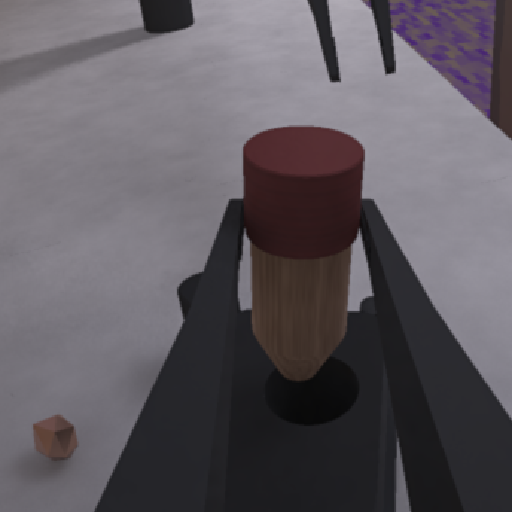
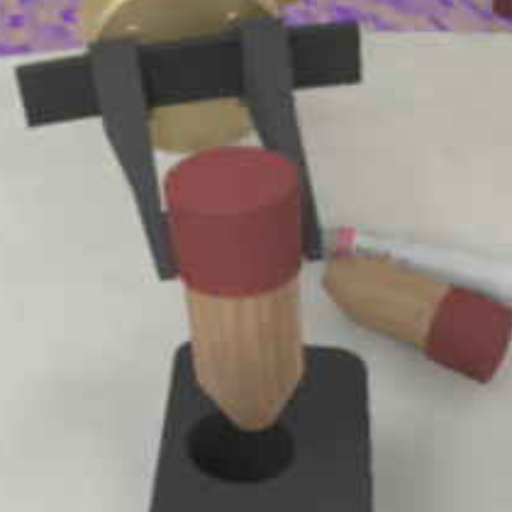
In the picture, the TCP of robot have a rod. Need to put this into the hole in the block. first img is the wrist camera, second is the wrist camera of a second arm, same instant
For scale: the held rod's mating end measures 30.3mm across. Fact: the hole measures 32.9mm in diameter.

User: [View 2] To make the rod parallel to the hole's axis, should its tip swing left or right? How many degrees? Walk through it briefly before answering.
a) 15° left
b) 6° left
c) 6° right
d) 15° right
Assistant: Tip at (253,415)
50 mm back along its center line: (240,275)
If it were straight, that would be at (262,273)
The difference has a component of 21.6 px left
At about 3.83 px/mm, that's 21.6 / 3.83 = 5.6 mm
Its top leans asin(5.6 / 50) = 6° that way, so its tip points right
Final answer: b

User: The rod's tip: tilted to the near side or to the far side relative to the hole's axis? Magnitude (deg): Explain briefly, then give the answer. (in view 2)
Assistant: Tip at (253,415)
50 mm back along its center line: (240,275)
If it were straight, that would be at (262,273)
The difference has a component of 2.6 px to the near side
At about 2.1 px/mm, that's 2.6 / 2.1 = 1.2 mm
Its top leans asin(1.2 / 50) = 1° that way, so its tip points to the far side
Final answer: far side, 1°

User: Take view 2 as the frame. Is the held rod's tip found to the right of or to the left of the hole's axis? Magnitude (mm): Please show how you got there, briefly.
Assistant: Tip at (253,415), hole at (240,445)
Gap along the axis ≈ 11.0 mm
Pushed straight in, it lands at (252,442)
Its miss has a component of 11.4 px right
Scale that way ≈ 3.34 px/mm
Offset = 11.4 / 3.34 = 3.4 mm
Final answer: right, 3.4 mm
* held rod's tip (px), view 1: (297,366)
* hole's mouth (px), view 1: (311,387)
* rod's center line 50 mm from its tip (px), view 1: (301,241)
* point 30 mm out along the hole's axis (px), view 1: (303,320)
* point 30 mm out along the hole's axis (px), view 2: (244,367)
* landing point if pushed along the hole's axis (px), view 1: (301,390)
